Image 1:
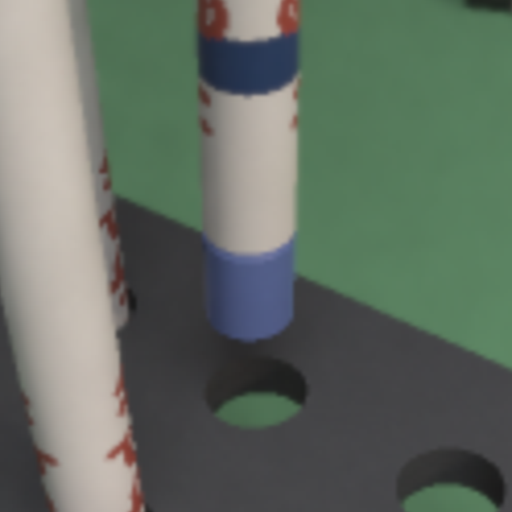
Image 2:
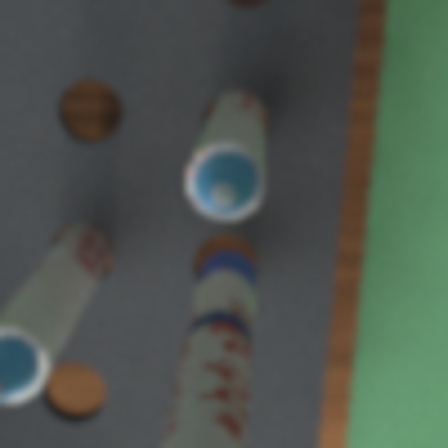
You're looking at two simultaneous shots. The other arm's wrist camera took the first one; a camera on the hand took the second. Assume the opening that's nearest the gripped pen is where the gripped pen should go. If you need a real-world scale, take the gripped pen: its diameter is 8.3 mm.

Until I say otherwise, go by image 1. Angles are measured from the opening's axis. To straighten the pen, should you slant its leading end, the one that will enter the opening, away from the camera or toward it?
toward

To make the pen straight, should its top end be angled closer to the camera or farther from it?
It should be angled farther from the camera.

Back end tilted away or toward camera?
toward

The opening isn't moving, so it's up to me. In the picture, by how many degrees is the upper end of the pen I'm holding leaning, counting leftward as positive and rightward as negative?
-2.8°

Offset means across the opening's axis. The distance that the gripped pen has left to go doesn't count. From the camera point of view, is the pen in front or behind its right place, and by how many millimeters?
Behind, 0.9 mm

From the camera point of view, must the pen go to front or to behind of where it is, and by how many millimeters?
To front, 0.9 mm
